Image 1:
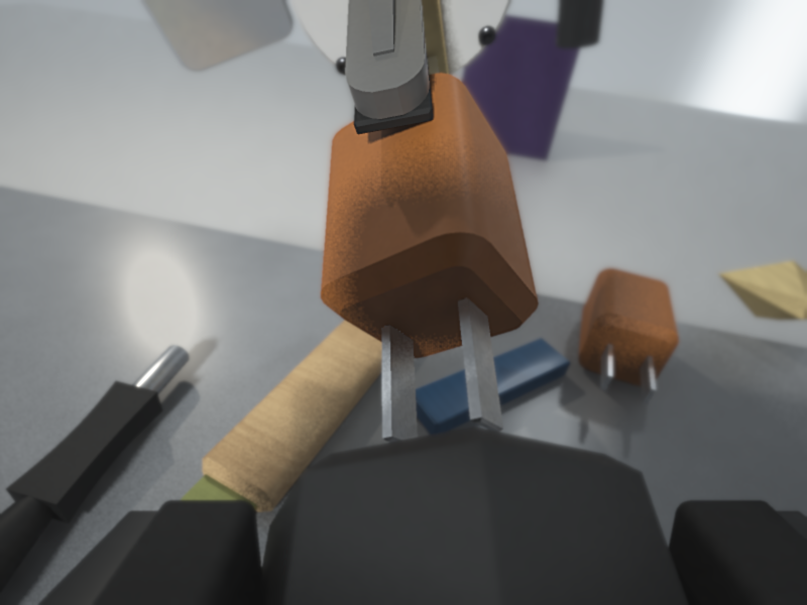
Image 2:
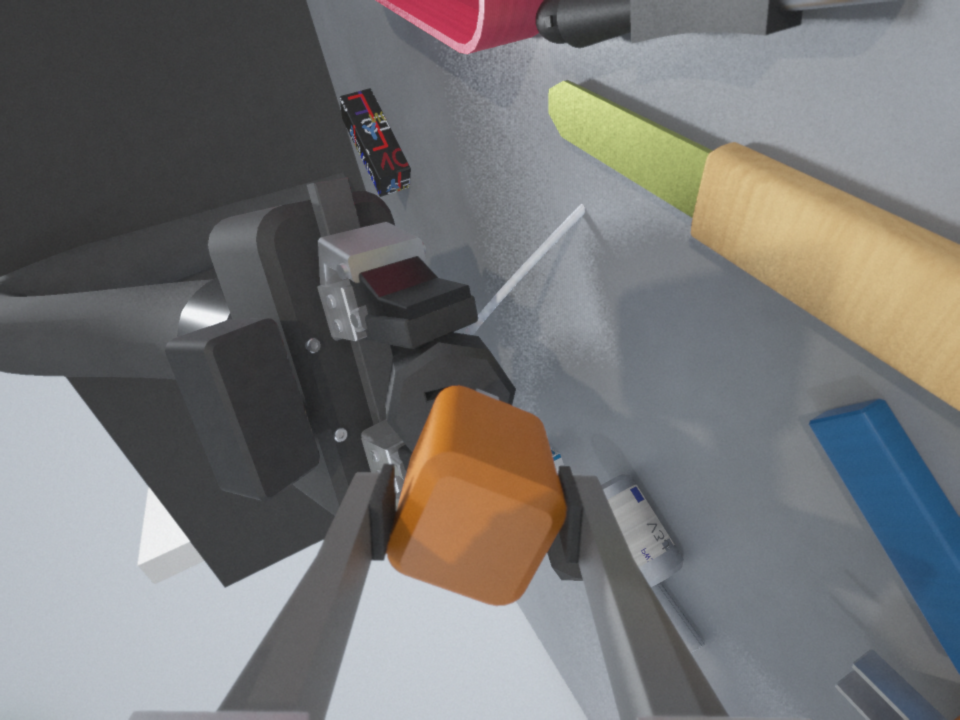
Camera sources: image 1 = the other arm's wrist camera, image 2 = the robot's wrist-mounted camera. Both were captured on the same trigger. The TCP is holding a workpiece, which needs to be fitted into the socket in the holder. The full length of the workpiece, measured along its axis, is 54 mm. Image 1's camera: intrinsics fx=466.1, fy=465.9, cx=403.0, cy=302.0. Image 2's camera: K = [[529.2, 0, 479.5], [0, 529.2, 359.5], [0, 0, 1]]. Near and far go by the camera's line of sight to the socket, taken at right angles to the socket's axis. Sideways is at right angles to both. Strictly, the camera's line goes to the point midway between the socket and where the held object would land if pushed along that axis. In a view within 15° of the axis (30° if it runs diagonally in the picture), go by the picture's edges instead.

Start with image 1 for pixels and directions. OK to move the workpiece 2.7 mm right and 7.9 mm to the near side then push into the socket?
Not yet. Tilt the workpiece's rear end 11° to the far side, pivoting on its leading end. Twist it 34° counterclockwise, as seen from its rear end. Then make that move, and slide it straight in.
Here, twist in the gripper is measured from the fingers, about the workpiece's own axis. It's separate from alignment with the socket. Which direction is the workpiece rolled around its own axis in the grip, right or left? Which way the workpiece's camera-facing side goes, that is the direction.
left
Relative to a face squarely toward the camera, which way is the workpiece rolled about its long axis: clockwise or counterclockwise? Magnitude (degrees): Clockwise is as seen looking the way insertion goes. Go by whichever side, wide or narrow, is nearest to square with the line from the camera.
29° clockwise
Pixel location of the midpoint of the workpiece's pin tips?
(442, 436)
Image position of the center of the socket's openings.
(470, 491)
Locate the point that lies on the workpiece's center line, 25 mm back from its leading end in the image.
(430, 274)
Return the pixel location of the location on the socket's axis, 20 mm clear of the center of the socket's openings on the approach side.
(455, 334)
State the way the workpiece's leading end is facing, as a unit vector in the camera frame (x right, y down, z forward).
[0.03, 0.86, -0.51]
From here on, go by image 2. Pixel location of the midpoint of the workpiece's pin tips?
(477, 415)
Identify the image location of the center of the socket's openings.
(443, 414)
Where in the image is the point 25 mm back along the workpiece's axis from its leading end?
(476, 460)
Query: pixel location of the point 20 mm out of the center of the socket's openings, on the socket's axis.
(454, 445)
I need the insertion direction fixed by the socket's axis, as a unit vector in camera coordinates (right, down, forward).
[-0.20, -0.29, 0.94]
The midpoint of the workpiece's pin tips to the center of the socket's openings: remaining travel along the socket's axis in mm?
9.8 mm
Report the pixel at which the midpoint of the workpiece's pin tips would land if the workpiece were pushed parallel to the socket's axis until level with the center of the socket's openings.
(470, 401)
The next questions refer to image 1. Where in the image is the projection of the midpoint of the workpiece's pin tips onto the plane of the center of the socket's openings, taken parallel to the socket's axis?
(446, 517)
